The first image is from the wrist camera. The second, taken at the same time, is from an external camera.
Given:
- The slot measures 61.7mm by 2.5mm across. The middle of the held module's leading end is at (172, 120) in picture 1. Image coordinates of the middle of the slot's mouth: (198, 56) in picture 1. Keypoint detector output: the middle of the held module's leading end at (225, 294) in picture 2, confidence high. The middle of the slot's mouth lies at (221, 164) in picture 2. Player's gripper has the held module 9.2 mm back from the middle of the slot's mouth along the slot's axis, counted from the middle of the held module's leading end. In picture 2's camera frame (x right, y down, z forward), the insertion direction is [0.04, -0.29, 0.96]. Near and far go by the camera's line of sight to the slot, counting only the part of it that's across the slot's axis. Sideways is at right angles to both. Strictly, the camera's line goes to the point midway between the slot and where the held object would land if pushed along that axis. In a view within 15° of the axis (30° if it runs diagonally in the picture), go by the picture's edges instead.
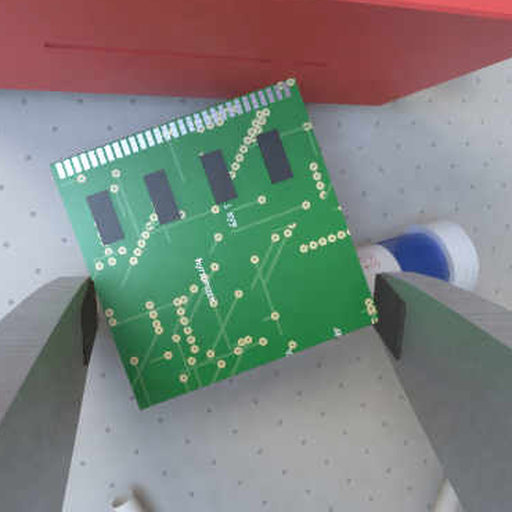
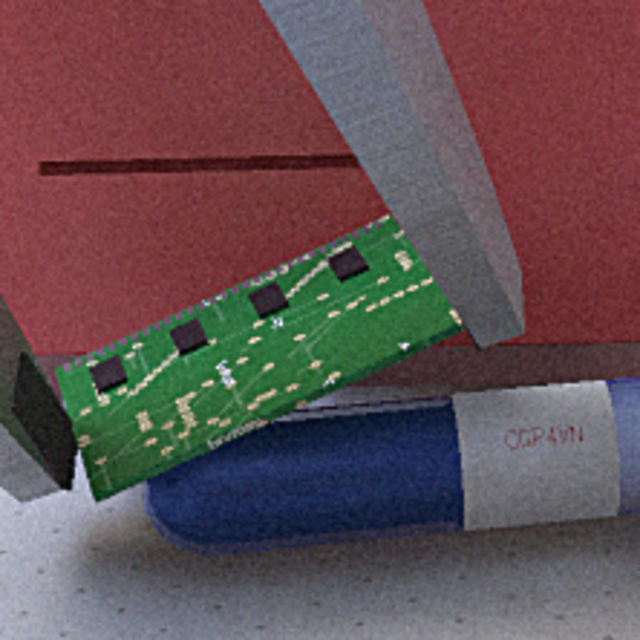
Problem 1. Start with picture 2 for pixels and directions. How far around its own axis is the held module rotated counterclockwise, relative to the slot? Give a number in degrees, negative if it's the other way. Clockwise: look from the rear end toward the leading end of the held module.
19
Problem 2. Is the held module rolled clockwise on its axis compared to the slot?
No
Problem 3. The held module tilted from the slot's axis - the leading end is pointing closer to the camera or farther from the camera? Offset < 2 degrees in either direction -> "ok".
Farther
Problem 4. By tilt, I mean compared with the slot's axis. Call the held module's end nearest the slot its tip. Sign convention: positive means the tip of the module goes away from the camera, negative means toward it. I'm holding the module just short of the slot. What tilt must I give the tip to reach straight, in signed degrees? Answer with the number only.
-11
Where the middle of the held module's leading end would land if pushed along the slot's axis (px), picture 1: (170, 82)
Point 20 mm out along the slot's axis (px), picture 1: (202, 153)
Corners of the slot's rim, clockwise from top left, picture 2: (39, 161), (403, 152), (404, 167), (40, 175)
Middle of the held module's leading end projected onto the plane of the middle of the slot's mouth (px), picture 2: (234, 275)
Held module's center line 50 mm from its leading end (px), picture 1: (244, 320)
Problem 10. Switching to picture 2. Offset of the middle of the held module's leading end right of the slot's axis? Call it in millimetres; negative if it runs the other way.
9.9
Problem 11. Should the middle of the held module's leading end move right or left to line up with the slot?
Left
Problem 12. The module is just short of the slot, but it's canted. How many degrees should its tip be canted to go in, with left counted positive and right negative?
-14°
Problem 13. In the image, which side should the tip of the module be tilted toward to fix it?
Right
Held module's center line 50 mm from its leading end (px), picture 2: (273, 386)
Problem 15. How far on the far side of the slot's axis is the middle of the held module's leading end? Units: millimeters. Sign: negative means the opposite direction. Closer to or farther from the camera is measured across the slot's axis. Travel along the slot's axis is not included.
17.2
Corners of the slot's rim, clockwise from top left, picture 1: (46, 43), (330, 63), (323, 66), (44, 47)
